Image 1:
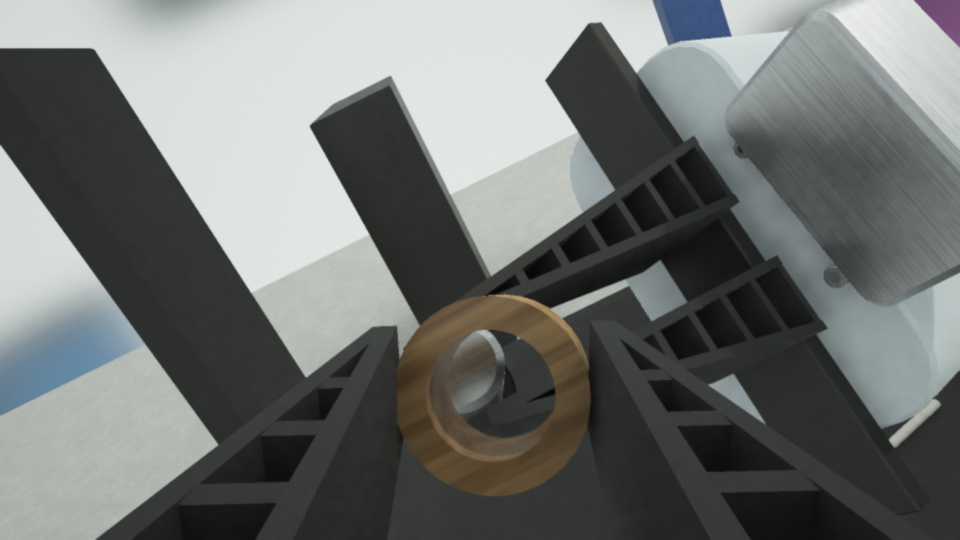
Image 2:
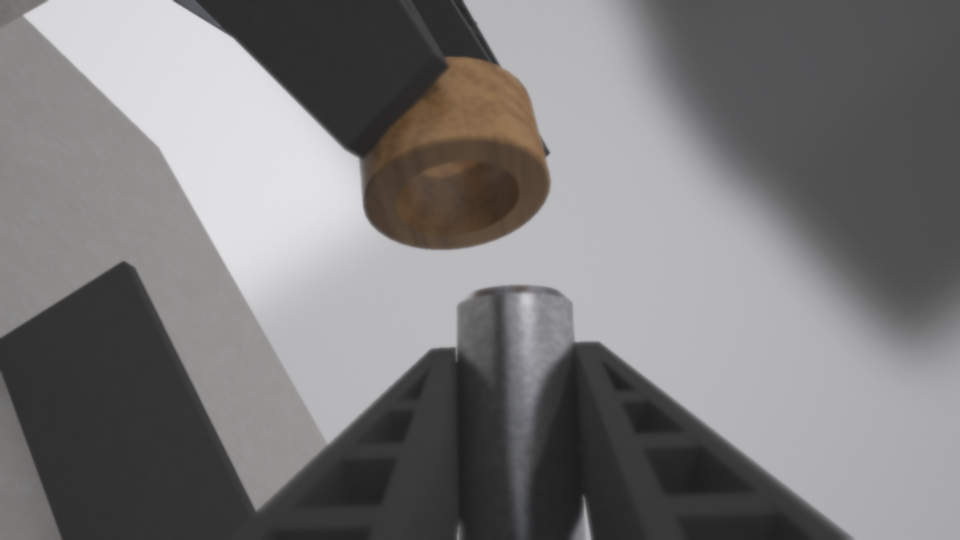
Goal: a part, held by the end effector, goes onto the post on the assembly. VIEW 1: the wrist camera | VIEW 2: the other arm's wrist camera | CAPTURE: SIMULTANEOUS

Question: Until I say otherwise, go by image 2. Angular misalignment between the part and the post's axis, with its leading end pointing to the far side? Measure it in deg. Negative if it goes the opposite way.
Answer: -14.2
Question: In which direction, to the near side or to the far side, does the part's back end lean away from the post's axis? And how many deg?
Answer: 14.2° to the far side
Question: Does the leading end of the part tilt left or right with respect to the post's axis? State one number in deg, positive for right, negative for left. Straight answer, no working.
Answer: 7.9
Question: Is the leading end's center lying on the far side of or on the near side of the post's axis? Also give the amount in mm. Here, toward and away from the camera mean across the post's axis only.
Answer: 4 mm to the near side
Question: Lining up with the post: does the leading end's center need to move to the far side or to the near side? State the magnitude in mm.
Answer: 4 mm to the far side
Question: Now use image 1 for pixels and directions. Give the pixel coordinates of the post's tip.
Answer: (458, 365)
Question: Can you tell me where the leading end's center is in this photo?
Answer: (503, 380)
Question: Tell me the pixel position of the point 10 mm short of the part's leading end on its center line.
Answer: (492, 392)
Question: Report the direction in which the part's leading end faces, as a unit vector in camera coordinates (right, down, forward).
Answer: [0.15, 0.04, 0.99]
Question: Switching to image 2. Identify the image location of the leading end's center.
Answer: (458, 201)
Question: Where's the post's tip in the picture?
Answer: (514, 296)
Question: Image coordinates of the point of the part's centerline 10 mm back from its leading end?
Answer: (448, 138)
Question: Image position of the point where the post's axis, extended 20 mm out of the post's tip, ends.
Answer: (509, 146)
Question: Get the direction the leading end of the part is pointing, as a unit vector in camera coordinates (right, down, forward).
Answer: [0.16, 0.86, -0.49]
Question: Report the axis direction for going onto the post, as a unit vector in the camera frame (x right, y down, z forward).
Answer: [0.02, 0.96, -0.27]
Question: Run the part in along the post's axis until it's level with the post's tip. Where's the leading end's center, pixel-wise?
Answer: (459, 290)
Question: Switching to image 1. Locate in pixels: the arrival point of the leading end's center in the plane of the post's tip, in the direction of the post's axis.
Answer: (502, 389)
